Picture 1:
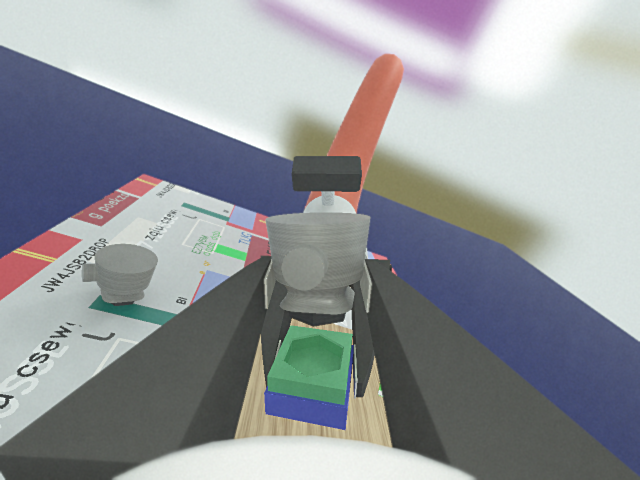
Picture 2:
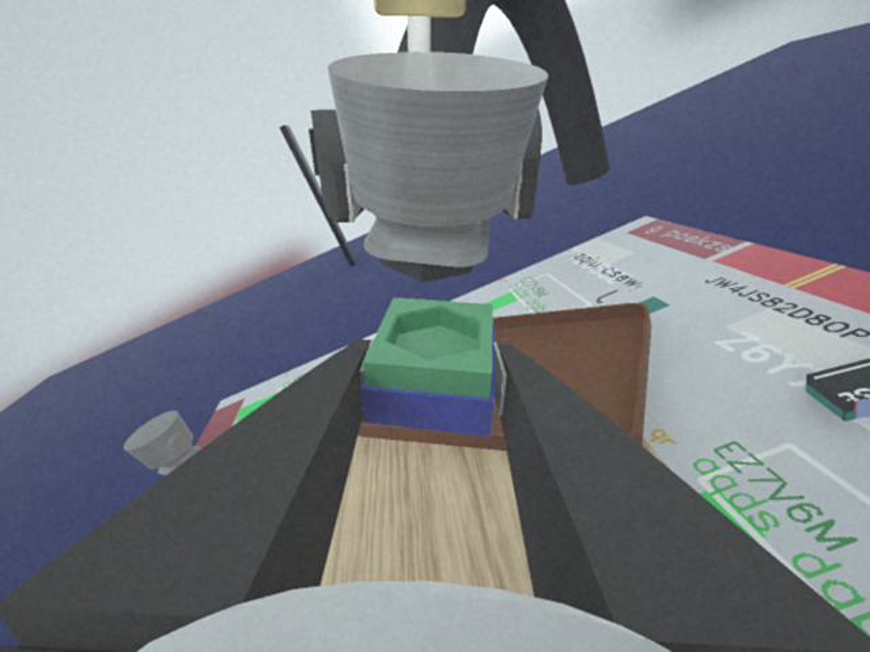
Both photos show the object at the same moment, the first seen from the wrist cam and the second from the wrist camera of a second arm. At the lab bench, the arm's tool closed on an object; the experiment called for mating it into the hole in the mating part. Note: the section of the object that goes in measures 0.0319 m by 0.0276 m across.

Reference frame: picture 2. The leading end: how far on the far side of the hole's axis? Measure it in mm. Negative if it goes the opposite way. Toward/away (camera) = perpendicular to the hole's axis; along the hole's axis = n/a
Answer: +1.2

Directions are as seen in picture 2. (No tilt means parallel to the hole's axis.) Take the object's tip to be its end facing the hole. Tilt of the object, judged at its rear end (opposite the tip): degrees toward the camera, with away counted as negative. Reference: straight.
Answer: 9°

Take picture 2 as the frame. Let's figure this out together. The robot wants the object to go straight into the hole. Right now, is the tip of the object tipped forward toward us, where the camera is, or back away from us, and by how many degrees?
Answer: Back away from us, 9 degrees.

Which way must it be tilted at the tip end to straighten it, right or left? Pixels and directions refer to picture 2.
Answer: right
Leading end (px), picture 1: x=319, y=313
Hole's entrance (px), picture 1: x=314, y=353
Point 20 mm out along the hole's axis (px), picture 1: x=314, y=322
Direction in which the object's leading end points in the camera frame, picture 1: [0.02, 0.98, 0.20]
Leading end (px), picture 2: x=428, y=255
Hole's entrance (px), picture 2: x=435, y=330
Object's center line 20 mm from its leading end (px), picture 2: x=431, y=192
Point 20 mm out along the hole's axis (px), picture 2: x=435, y=276
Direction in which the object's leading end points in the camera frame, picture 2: [-0.03, 0.75, 0.66]
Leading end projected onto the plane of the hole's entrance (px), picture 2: x=428, y=328
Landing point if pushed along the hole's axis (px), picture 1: x=318, y=354

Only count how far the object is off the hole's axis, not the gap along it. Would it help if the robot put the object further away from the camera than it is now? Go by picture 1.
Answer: Yes

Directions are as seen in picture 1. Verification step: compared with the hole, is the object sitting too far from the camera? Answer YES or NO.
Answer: NO
